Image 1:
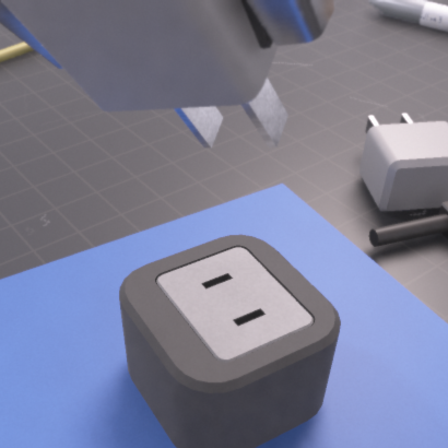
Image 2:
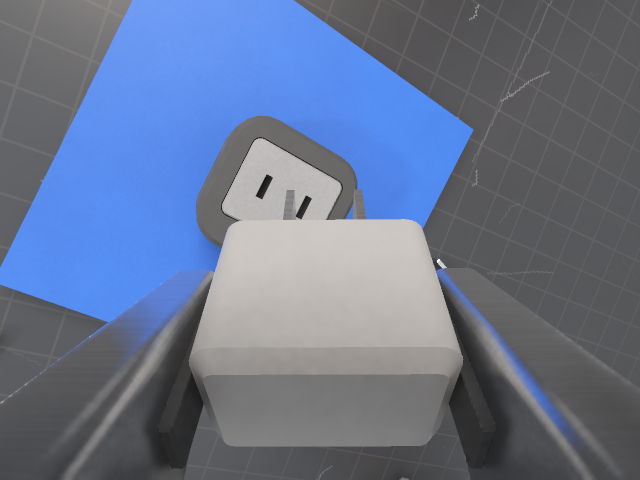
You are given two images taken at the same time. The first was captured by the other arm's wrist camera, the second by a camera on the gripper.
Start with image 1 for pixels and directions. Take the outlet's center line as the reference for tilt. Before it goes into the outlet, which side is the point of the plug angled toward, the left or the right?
It's angled toward the right.

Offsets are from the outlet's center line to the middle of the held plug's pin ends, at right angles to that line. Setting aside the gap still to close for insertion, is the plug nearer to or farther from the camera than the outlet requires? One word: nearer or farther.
farther

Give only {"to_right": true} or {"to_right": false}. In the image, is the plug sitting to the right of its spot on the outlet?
{"to_right": true}

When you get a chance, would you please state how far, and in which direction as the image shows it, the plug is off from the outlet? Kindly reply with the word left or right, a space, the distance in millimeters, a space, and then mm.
right 0.7 mm

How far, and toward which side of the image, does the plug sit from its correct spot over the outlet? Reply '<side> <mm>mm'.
right 0.7mm

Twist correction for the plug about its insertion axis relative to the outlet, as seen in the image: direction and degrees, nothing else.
clockwise 33°

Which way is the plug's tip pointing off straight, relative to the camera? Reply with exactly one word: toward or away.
away

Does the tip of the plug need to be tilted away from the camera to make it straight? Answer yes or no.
no
